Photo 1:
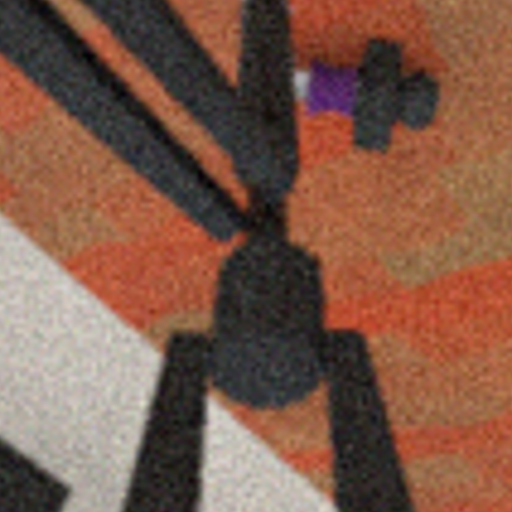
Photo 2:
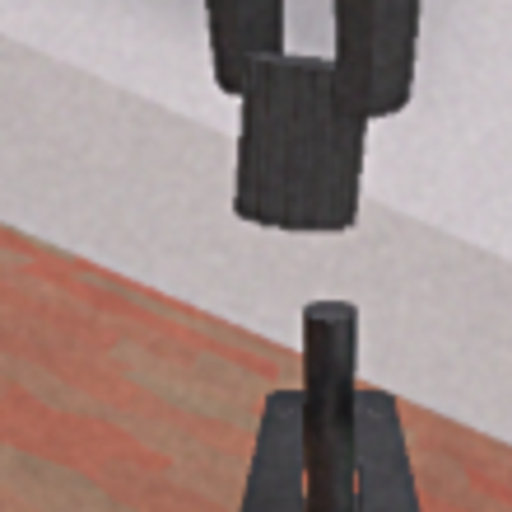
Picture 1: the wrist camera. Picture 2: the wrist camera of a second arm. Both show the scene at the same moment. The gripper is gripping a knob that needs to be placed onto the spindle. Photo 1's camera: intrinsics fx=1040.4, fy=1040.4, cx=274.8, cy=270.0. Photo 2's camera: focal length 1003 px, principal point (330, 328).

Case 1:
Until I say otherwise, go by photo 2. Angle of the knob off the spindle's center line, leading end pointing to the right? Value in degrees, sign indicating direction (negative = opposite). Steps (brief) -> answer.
Leading end at (294, 216)
20 mm back along its center line: (308, 79)
If it were straight, that would be at (292, 79)
The difference has a component of 15.7 px to the right
At about 7.04 px/mm, that's 15.7 / 7.04 = 2.2 mm
Its back end leans asin(2.2 / 20) = 6° that way, so its leading end points to the left
Final answer: -6
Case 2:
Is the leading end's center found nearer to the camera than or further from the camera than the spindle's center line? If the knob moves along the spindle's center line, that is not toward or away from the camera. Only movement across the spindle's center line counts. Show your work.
Photo 2: leading end at (294, 216), spindle at (330, 309)
Photo 1: leading end at (270, 277), spindle at (267, 259)
Let g be the gap along the axis, d the offset away from photo 2's camera, and s the offset to the right in photo 2
s ≈ -5.3 mm
In photo 2 it looks 13.8 mm out along the axis: 0.92 g + 0.38 d + 0.01 s = 13.8
In photo 1 it looks 0.5 mm across the axis (right is positive): 0.69 d - 0.73 s = 0.5
Solving: g = 17.1 mm, d = -4.9 mm
Final answer: nearer
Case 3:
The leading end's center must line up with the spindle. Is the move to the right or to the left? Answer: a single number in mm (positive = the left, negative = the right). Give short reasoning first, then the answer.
Leading end at (294, 216), spindle at (330, 309)
Gap along the axis ≈ 17.0 mm
Pushed straight on, it lands at (296, 322)
Its miss has a component of 33.3 px to the left
Scale that way ≈ 6.32 px/mm
Offset = 33.3 / 6.32 = 5.3 mm
Final answer: -5.3
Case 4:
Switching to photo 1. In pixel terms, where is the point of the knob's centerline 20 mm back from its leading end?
(266, 360)
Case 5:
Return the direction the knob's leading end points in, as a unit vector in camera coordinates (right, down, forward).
[0.03, -0.64, 0.76]
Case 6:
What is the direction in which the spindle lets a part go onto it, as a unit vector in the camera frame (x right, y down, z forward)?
[-0.01, -0.55, 0.84]
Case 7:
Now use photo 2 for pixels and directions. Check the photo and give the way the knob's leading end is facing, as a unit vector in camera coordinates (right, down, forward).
[-0.11, 0.94, 0.34]
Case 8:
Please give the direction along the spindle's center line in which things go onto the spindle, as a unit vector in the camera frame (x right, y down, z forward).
[0.00, 0.92, 0.40]
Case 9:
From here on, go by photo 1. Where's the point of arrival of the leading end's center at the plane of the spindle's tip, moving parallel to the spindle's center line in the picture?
(270, 227)
